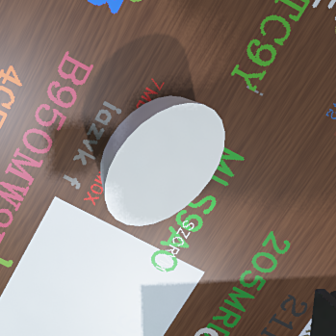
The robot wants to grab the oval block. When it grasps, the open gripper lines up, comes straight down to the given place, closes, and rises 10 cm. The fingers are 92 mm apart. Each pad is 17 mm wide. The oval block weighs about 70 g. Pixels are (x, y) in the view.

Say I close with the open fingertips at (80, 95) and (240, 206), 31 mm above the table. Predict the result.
It's held firmly, and lifts cleanly.
